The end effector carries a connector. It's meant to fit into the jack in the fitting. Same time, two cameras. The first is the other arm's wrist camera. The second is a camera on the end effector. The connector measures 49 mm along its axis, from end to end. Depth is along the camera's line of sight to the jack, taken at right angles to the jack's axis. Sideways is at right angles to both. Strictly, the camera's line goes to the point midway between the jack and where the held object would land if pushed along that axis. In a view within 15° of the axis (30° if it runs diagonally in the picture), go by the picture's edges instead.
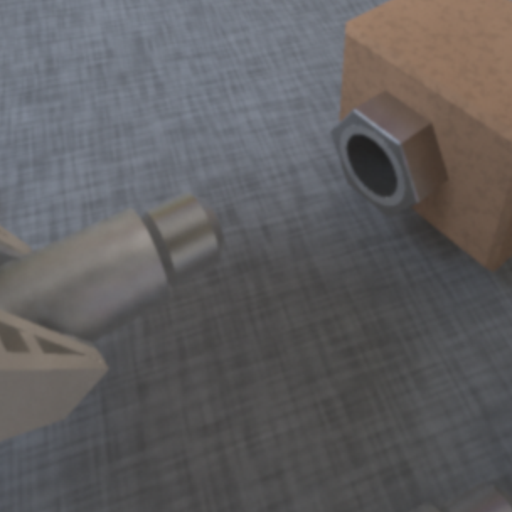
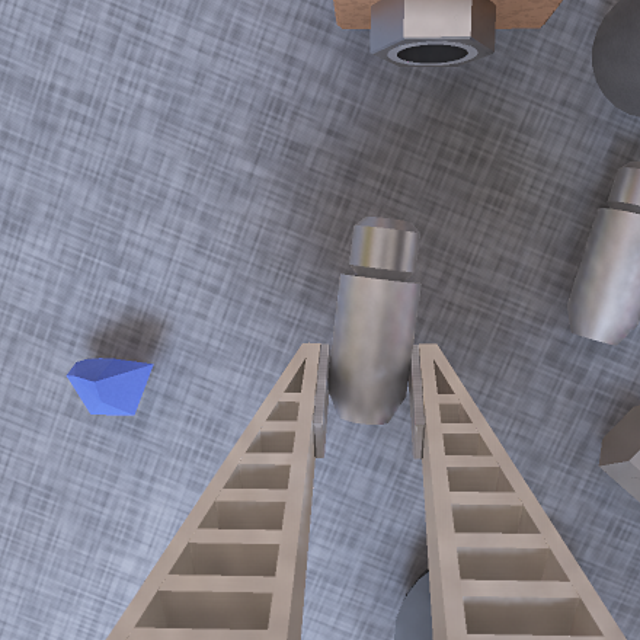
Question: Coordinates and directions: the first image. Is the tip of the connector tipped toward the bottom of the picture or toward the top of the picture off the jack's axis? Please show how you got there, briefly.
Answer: Tip at (211, 223)
30 mm back along its center line: (66, 294)
If it were straight, that would be at (74, 309)
The difference has a component of 17.3 px toward the top of the picture
At about 5.5 px/mm, that's 17.3 / 5.5 = 3.1 mm
Its back end leans asin(3.1 / 30) = 6° that way, so its tip points toward the bottom of the picture
So: down
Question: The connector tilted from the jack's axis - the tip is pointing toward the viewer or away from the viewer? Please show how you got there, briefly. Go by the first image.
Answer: Tip at (211, 223)
30 mm back along its center line: (66, 294)
If it were straight, that would be at (74, 309)
The difference has a component of 1.2 px away from the viewer
At about 0.79 px/mm, that's 1.2 / 0.79 = 1.5 mm
Its back end leans asin(1.5 / 30) = 3° that way, so its tip points toward the viewer
So: toward
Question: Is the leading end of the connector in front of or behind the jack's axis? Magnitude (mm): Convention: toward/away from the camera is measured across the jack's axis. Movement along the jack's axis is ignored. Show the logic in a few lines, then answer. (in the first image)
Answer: The first image: tip at (211, 223), jack at (371, 165)
The second image: tip at (388, 219), jack at (432, 54)
Let g be the gap along the axis, d the offset away from the first image's camera, and s the offset downward in the first image
s ≈ -8.5 mm
In the first image it looks 34.2 mm out along the axis: 0.85 g + 0.53 d + 0.02 s = 34.2
In the second image it looks -9.5 mm across the axis (right is positive): -0.61 d + 0.79 s = -9.5
Solving: g = 37.6 mm, d = 4.6 mm
So: 4.6 mm behind
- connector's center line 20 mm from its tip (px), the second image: (377, 303)
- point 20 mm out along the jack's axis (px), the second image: (430, 143)
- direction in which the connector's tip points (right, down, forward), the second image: [0.12, -0.98, -0.14]
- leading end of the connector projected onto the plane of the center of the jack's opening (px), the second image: (390, 53)
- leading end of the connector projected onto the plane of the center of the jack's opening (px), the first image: (342, 140)
